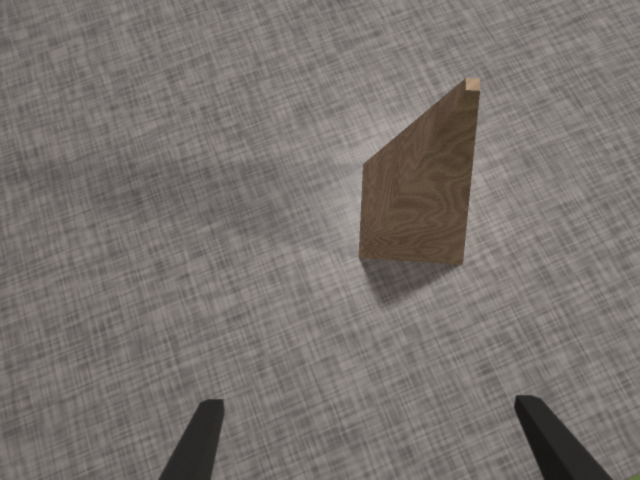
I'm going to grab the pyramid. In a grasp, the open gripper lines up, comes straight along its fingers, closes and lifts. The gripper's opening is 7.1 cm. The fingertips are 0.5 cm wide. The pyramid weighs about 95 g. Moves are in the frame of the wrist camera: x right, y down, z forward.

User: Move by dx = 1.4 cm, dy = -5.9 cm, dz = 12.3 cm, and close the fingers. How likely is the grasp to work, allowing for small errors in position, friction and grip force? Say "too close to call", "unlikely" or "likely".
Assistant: unlikely

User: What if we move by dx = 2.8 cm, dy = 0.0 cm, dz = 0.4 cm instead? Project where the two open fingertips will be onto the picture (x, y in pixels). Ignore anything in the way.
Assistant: [338, 399] and [619, 395]

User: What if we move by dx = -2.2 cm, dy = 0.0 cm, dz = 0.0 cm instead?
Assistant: [135, 404] and [425, 401]

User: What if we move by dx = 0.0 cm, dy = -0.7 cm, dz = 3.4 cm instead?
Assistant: [245, 346] and [470, 343]

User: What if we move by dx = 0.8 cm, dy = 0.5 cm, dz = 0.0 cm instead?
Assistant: [256, 425] and [547, 422]
